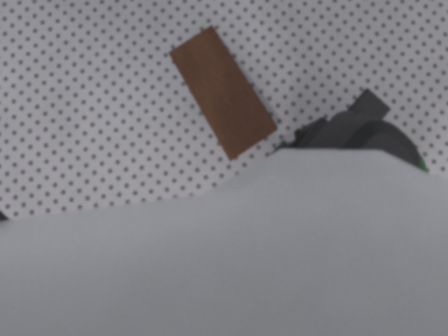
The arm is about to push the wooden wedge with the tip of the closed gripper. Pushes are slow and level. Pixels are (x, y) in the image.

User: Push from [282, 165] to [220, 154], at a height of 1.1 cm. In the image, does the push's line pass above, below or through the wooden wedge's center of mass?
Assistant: Below it

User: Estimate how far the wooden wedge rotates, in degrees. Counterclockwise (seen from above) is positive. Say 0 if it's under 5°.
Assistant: -24
